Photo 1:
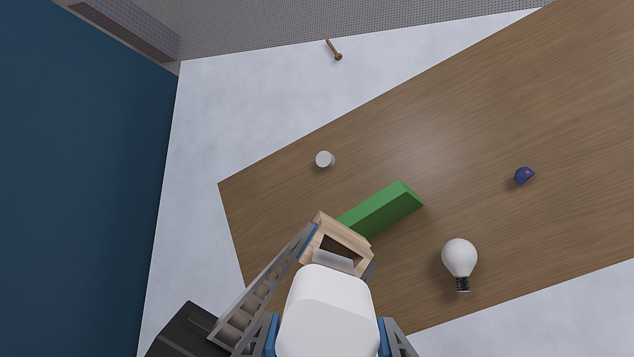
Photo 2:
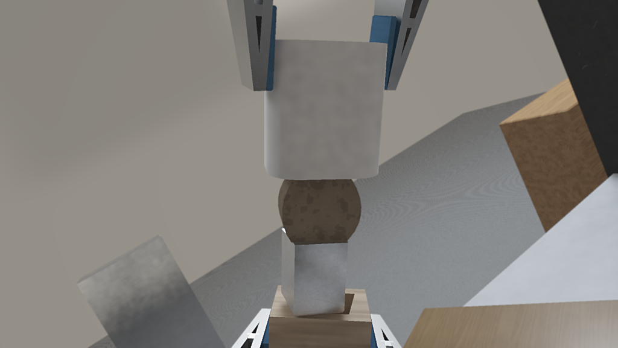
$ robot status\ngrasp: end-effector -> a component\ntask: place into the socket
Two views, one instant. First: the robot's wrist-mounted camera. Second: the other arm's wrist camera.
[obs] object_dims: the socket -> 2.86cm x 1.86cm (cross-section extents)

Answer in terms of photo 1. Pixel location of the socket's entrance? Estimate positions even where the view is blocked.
(336, 258)

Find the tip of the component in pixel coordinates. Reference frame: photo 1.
(329, 264)

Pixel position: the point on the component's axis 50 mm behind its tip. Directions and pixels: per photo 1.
(328, 296)

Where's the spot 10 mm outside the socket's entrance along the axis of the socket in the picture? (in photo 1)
(337, 262)

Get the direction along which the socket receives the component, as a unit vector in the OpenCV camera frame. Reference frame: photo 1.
[0.00, -0.03, 1.00]

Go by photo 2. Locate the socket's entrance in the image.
(320, 302)

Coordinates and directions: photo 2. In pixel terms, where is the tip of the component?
(315, 303)

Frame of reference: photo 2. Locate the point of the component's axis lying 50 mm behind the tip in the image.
(319, 180)

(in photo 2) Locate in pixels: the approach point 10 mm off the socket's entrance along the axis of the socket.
(321, 278)

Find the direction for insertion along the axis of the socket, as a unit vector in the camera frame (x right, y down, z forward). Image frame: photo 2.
[-0.03, 0.99, 0.15]

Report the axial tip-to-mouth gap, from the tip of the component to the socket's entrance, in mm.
2 mm

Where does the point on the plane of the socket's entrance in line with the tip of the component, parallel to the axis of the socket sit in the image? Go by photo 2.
(314, 307)

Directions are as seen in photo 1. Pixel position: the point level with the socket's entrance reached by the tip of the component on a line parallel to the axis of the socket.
(329, 263)

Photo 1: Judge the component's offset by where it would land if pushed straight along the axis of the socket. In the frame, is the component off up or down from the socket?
down

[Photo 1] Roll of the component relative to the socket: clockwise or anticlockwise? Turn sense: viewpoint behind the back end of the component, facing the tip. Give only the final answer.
anticlockwise

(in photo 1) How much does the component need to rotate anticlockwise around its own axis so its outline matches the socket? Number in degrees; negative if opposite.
-13

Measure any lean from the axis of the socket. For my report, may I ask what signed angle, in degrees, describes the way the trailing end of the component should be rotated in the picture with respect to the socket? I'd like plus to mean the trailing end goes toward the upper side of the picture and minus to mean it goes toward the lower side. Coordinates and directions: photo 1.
+5°

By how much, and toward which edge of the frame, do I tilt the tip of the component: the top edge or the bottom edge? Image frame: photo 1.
5° toward the bottom edge
